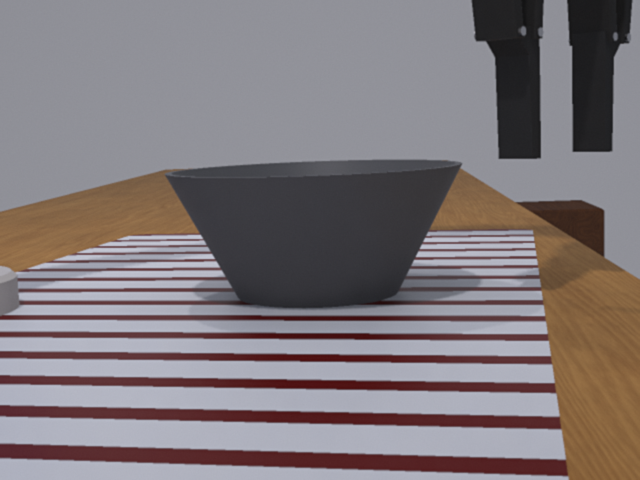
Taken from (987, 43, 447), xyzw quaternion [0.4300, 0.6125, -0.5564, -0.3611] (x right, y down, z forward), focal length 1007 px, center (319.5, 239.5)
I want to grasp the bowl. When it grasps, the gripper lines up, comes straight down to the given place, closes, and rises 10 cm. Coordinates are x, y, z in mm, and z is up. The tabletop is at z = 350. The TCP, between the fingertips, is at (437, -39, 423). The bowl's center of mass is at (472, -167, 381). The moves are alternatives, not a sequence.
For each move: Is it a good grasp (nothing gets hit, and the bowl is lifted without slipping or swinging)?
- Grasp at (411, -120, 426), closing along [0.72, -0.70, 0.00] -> No.
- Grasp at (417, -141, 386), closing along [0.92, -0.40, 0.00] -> No.
